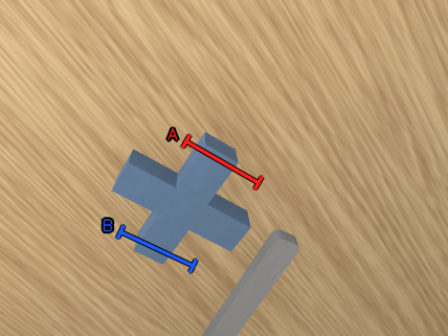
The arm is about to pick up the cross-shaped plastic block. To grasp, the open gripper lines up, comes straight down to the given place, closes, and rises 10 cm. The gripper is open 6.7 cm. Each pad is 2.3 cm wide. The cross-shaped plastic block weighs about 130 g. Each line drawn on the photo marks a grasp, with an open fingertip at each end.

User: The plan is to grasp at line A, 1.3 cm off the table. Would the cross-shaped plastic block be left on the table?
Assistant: No
